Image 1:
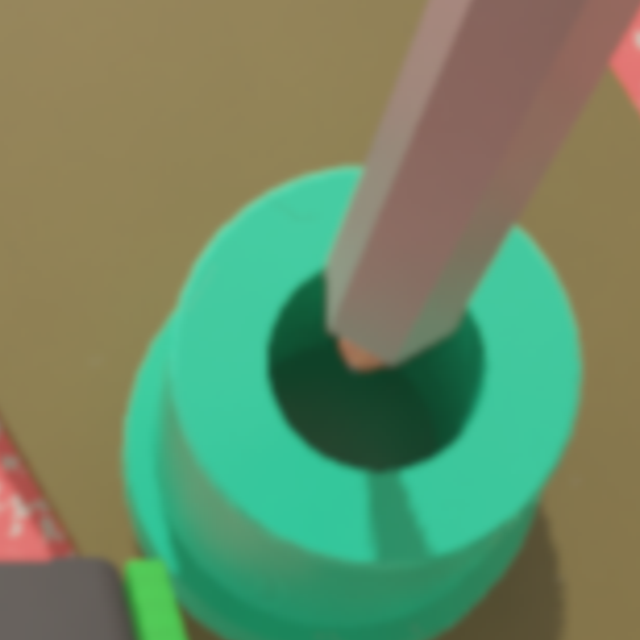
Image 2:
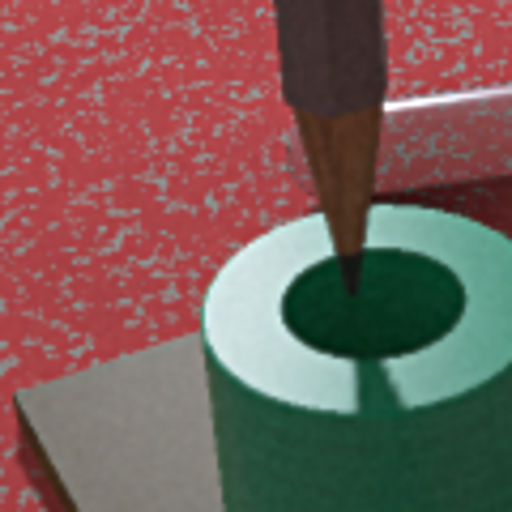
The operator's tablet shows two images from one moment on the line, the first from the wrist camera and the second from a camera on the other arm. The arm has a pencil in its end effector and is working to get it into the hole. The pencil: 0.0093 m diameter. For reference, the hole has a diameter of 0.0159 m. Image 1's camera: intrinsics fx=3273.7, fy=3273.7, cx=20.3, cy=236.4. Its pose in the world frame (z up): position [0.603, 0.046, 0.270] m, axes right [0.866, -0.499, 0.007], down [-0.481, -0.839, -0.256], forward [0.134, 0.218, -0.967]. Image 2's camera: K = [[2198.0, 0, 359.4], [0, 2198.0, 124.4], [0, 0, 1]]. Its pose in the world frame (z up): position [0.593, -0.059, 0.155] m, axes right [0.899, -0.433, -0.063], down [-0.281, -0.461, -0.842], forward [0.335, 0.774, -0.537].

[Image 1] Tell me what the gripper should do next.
It's lined up and straight, so slide it straight in.
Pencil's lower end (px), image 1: [356, 364]
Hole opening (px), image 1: [376, 363]
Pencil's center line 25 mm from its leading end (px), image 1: [398, 277]
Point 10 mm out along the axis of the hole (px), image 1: [392, 331]
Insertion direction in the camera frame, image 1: [-0.01, 0.26, 0.97]
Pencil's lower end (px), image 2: [352, 293]
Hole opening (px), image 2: [372, 302]
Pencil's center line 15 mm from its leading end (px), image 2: [341, 143]
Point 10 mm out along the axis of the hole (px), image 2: [365, 204]
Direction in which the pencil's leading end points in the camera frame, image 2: [0.06, 0.84, 0.53]
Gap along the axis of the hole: 1.2 mm
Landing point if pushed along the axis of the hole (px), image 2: [353, 304]
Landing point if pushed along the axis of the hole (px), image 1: [354, 368]

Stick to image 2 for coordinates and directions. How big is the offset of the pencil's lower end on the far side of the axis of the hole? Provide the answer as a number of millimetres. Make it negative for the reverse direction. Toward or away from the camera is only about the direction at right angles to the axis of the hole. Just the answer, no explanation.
-0.2
